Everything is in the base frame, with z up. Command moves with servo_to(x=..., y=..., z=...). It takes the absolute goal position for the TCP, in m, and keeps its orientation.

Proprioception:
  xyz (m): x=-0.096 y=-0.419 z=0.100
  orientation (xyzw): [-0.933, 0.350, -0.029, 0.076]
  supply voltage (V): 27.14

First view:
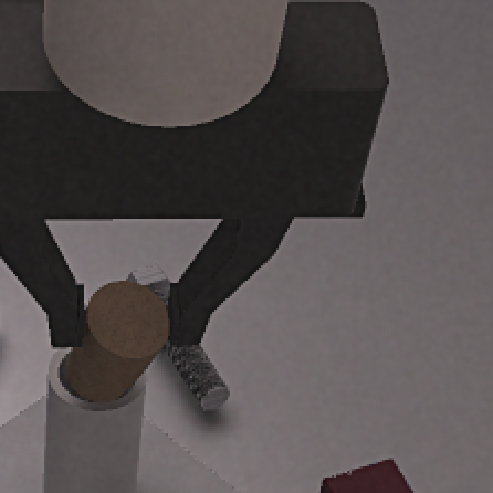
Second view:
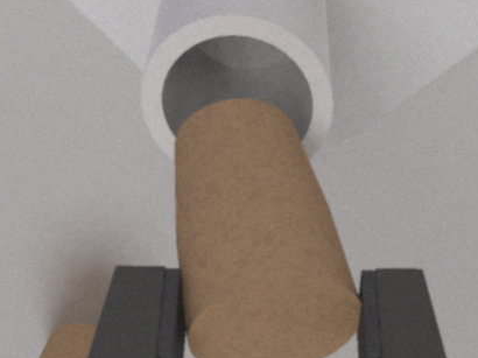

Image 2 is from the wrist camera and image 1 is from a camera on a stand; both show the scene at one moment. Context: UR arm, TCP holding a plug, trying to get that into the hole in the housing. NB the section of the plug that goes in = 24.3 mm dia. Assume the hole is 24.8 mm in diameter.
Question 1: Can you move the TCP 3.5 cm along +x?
servo_to(x=-0.061, y=-0.419, z=0.100)
